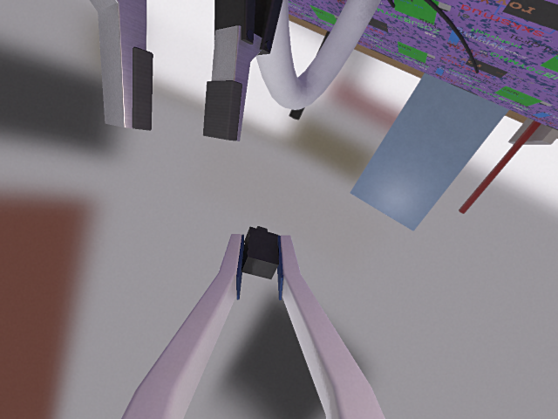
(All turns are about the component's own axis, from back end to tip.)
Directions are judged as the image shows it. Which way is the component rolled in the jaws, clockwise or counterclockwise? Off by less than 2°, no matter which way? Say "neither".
Clockwise

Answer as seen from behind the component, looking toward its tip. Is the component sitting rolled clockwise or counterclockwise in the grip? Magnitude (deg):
18° clockwise
